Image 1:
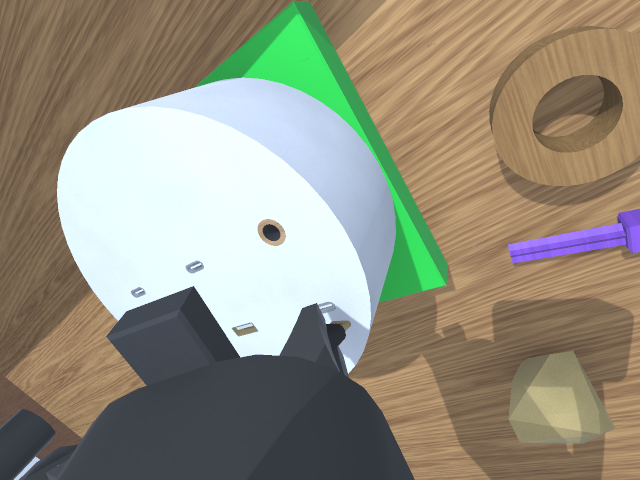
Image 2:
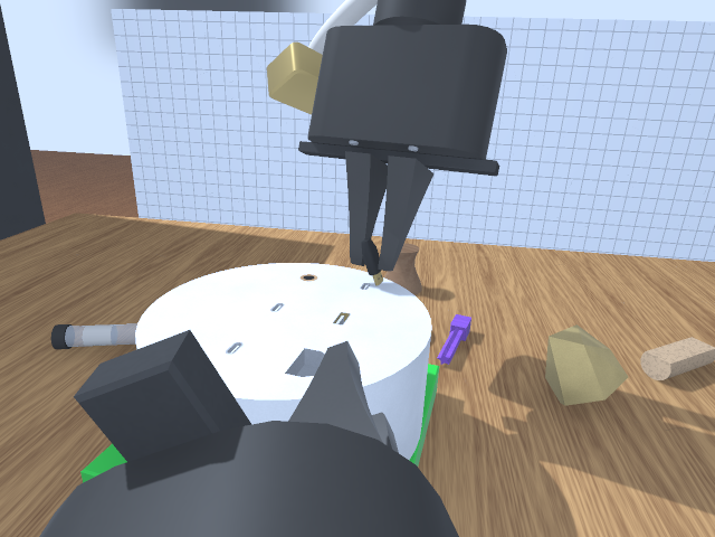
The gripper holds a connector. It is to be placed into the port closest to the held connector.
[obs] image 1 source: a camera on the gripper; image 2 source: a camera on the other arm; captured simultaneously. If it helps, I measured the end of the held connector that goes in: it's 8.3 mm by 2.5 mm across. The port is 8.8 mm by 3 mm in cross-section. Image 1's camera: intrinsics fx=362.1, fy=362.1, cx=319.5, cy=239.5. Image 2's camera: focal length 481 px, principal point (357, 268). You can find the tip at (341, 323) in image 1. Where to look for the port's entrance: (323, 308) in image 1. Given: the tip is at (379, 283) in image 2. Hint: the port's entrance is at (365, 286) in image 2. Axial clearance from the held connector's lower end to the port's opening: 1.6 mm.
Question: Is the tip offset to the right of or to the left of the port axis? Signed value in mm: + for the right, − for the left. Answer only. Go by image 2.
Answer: +8.0

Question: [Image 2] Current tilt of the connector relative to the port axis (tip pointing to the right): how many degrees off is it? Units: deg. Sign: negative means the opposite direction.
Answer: +20

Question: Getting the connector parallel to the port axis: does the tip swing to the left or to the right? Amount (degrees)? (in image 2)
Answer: 20 deg left

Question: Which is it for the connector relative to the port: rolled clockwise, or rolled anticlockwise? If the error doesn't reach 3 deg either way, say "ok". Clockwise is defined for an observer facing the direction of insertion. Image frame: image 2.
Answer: Clockwise

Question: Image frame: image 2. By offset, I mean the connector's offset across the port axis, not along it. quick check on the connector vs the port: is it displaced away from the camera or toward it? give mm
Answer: away from the camera, 2.0 mm

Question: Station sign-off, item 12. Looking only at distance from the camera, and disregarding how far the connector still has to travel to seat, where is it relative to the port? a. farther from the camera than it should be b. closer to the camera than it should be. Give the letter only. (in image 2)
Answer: a

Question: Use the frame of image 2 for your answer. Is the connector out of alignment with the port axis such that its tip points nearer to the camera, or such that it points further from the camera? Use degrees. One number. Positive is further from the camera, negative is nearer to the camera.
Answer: -4

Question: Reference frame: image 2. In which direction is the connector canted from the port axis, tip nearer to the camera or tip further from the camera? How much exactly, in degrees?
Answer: 4 deg nearer

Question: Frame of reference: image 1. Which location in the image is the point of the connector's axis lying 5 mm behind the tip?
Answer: (334, 329)

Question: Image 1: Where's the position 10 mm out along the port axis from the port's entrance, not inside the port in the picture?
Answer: (314, 327)

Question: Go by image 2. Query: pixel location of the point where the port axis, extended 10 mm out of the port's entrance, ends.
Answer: (366, 269)

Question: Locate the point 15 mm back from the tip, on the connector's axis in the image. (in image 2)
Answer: (371, 258)

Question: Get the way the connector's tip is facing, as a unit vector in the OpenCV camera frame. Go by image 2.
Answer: [0.30, 0.91, 0.27]

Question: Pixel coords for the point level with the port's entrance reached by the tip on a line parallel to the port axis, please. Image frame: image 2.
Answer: (379, 285)

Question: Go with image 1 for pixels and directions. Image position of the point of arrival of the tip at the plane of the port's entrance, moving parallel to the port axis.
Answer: (342, 320)
